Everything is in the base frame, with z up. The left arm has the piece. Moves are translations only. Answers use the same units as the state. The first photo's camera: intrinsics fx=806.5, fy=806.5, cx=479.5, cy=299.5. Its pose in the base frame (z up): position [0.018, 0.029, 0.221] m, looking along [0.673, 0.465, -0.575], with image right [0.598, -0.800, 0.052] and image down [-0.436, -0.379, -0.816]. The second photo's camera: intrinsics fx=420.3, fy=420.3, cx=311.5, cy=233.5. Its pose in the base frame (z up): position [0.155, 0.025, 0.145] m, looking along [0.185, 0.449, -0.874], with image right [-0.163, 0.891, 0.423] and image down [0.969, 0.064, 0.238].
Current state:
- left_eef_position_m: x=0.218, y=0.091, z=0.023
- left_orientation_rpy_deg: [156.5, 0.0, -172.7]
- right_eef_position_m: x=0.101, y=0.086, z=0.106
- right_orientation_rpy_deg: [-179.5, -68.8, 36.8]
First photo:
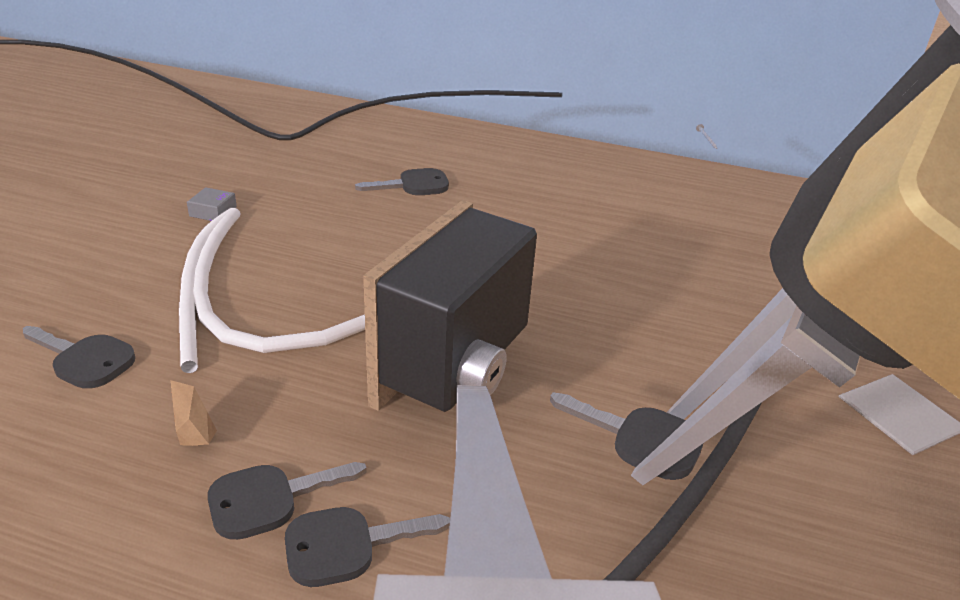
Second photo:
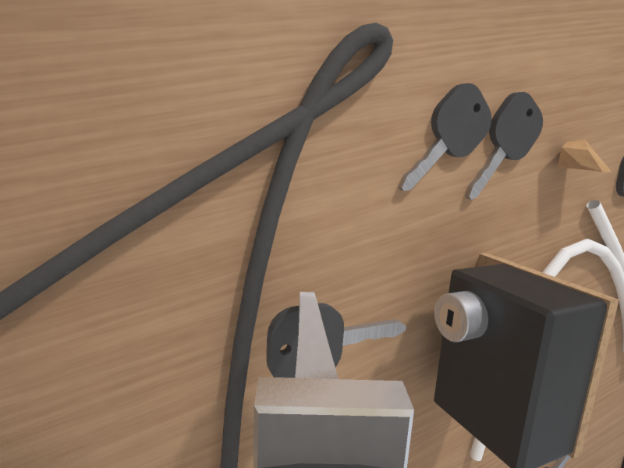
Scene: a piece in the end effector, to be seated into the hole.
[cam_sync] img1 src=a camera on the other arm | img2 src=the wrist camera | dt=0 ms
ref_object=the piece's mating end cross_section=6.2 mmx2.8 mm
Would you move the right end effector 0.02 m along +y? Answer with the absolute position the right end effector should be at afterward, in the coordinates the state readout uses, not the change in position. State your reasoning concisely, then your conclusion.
Now at x=0.101, y=0.086, z=0.106
Move by x=0.000, y=0.020, z=0.000
x: 0.101 + 0.000 = 0.101
y: 0.086 + 0.020 = 0.106
z: 0.106 + 0.000 = 0.106
Answer: x=0.101, y=0.106, z=0.106
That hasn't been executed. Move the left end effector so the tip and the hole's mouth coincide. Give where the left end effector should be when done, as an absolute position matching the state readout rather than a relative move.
x=0.215, y=0.114, z=0.023
